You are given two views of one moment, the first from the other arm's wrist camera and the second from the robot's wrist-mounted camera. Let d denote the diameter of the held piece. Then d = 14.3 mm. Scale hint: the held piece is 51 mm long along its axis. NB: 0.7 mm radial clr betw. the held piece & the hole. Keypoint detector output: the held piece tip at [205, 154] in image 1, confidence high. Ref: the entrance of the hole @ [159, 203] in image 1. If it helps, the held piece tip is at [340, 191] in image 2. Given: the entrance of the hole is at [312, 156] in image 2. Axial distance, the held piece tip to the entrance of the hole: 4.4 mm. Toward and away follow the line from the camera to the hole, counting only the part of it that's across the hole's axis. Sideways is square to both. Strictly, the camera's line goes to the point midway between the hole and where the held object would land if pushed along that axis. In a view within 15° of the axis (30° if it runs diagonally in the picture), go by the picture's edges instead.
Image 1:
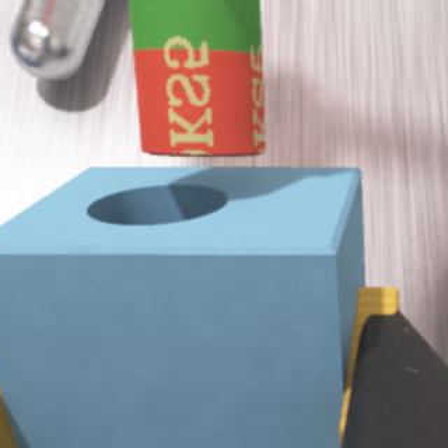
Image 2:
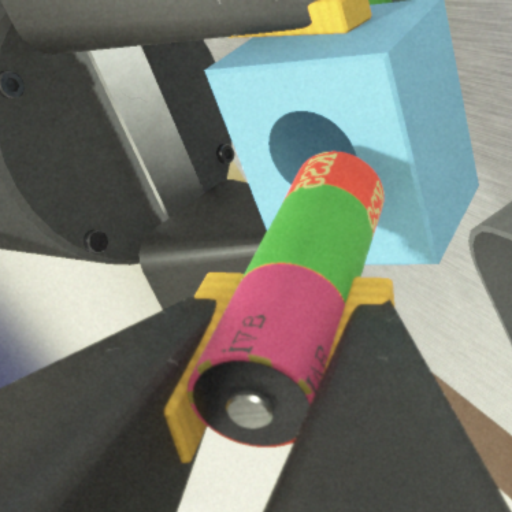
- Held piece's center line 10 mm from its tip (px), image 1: [199, 65]
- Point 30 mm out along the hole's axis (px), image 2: [222, 253]
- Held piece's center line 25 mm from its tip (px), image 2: [304, 277]
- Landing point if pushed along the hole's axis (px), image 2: [350, 179]
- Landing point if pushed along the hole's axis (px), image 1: [209, 190]

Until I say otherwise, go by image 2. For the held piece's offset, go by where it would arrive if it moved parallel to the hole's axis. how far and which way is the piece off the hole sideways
6.9 mm right

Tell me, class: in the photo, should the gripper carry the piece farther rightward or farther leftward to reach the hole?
It should carry it farther leftward.

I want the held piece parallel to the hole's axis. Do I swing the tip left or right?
Right

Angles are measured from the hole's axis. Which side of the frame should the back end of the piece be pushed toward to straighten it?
Left

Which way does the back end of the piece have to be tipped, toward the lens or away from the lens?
Away from the lens

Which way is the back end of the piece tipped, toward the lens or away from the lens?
Toward the lens

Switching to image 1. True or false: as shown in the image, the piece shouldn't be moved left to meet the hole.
False

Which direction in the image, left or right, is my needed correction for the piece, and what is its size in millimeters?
Left, 5.9 mm

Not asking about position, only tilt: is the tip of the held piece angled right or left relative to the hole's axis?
Left

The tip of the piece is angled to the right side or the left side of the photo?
It is angled to the left side.
